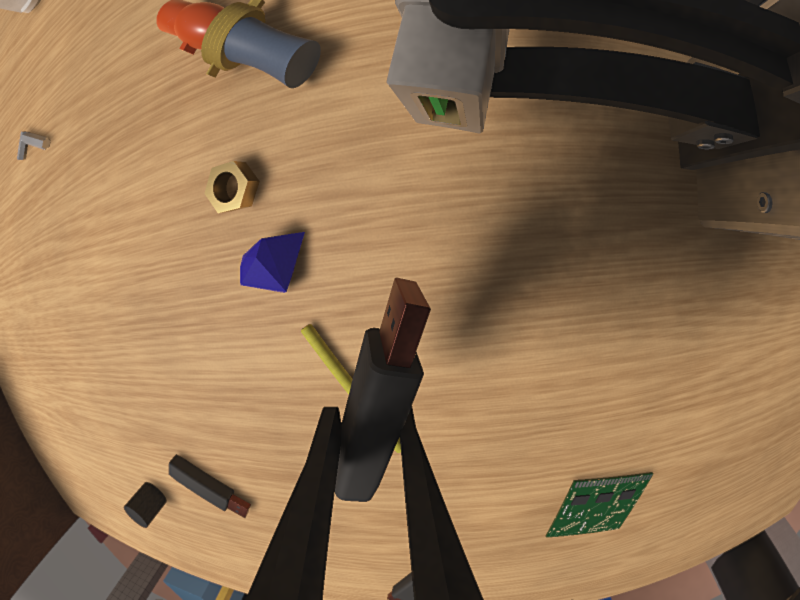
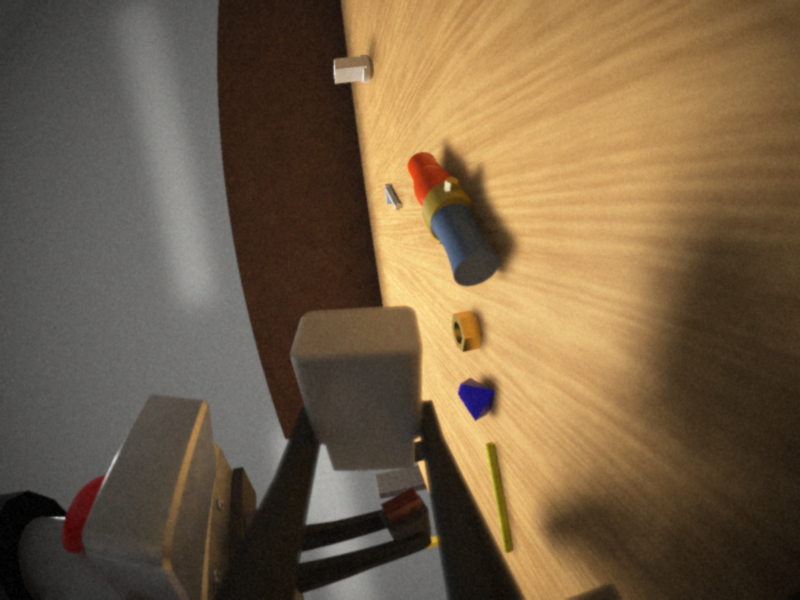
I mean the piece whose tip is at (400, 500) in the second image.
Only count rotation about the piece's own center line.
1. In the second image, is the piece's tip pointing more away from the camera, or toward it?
Toward

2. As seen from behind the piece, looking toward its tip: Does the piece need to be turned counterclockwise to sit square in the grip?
Yes

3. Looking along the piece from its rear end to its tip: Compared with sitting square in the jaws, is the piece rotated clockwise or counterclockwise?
Clockwise

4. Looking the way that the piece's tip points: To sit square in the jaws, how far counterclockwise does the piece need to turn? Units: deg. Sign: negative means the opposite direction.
6

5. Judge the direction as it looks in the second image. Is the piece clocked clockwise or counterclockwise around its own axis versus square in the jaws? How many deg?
Counterclockwise, 6 degrees
